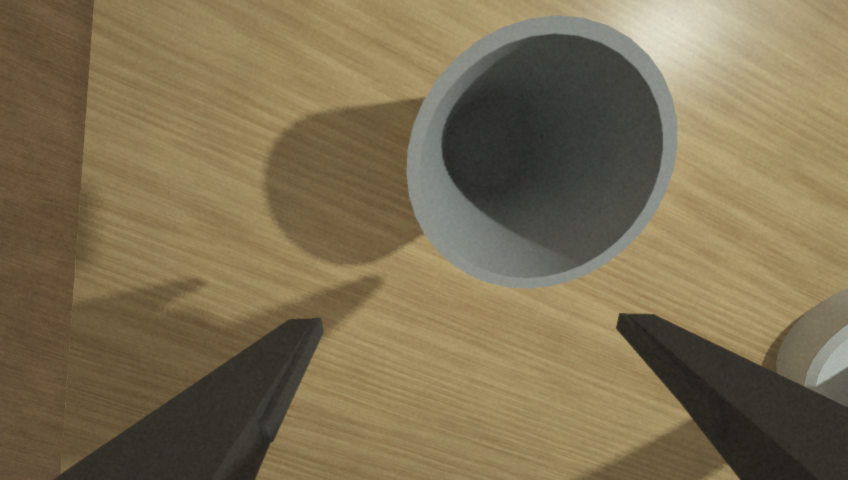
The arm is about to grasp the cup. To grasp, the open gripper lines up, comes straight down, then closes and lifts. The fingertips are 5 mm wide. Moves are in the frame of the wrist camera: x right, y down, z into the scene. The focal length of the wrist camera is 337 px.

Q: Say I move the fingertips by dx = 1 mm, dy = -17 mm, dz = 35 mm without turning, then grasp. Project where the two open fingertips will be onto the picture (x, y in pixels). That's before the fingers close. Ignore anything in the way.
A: [355, 254] and [564, 251]

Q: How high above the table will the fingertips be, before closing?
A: 57 mm

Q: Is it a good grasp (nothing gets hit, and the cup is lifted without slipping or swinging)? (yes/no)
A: no
